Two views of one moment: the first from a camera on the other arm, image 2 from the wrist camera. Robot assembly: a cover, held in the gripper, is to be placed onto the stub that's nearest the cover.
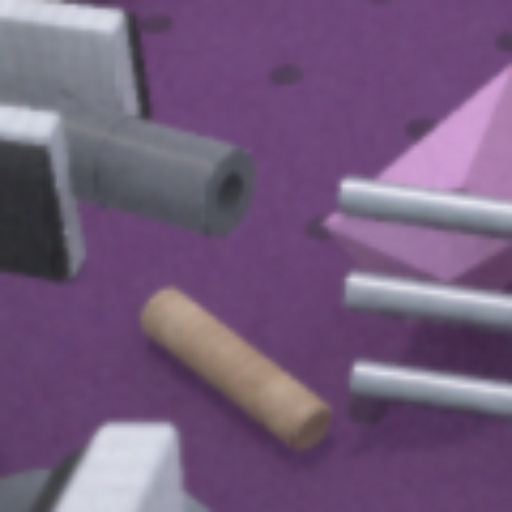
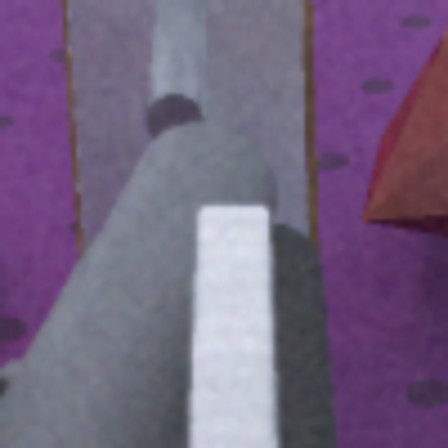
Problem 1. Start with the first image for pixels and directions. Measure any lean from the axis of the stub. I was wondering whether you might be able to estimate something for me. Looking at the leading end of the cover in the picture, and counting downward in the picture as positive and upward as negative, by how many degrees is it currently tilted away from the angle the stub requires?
+6°
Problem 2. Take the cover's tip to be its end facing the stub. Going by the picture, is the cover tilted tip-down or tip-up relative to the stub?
tip-down
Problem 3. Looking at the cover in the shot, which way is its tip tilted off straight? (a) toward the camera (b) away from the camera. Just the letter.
a
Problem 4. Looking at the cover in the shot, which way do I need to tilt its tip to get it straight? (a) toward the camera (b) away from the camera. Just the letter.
b
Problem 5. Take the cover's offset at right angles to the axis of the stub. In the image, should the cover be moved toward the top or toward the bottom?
Top
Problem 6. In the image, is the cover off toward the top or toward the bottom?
Bottom
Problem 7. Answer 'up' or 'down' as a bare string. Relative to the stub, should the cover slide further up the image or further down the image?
up
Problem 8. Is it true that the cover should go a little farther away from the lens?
Yes
